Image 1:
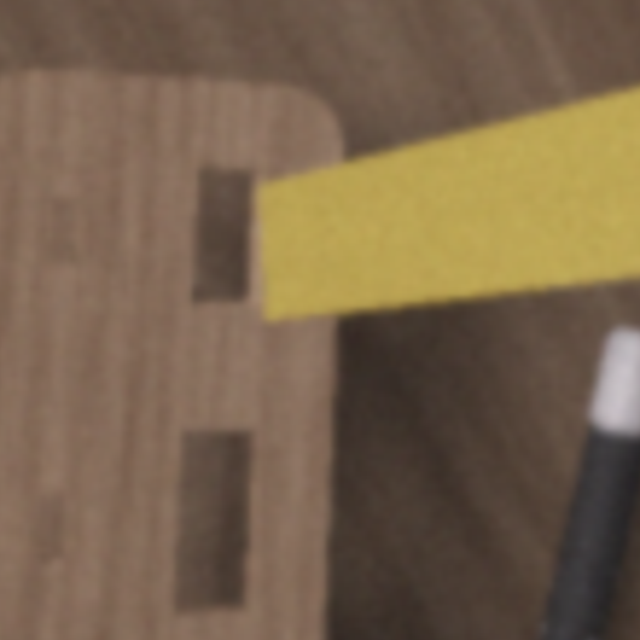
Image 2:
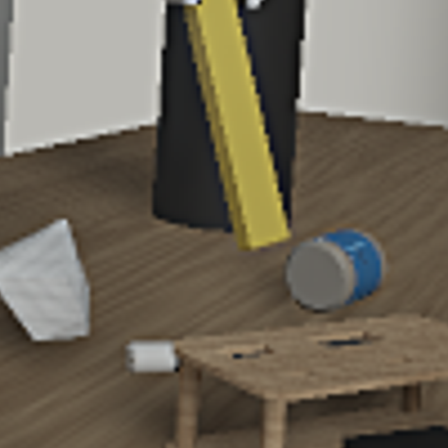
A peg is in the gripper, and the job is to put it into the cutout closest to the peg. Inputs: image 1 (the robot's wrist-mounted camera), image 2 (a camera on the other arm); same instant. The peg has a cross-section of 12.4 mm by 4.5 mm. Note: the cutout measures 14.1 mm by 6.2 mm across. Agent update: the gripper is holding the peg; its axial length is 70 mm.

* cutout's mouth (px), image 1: [228, 237]
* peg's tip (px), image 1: [280, 252]
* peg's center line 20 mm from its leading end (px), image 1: [411, 228]
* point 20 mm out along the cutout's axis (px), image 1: [281, 245]
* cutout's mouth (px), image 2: [249, 350]
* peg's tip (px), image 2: [264, 245]
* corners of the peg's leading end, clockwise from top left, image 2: [238, 251], [276, 240], [289, 239], [251, 249]
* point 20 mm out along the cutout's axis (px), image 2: [255, 267]
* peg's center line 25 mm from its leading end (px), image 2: [240, 140]
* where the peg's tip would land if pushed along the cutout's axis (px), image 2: [256, 352]
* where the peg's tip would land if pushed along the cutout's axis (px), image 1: [212, 241]

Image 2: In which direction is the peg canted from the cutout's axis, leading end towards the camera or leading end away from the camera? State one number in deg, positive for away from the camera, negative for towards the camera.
-6.1

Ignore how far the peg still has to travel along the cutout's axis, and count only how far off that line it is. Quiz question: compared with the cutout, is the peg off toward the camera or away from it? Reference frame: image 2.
Toward it

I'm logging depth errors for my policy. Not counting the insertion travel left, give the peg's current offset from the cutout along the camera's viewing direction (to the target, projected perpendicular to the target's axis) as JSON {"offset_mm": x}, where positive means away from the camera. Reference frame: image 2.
{"offset_mm": -1.0}

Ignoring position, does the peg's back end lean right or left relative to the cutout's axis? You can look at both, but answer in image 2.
left

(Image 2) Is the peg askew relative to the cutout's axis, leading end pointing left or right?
right
